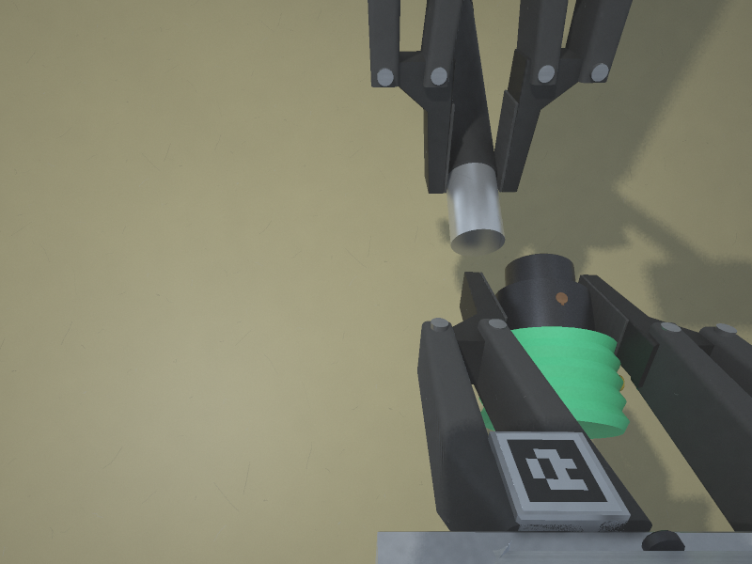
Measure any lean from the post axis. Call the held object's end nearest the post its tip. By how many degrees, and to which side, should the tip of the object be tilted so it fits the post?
5° to the left
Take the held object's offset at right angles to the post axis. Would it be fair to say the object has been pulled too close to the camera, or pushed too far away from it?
pushed
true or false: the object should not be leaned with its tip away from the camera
true
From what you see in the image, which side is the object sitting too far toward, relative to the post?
The right
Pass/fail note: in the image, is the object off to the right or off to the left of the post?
Off to the right
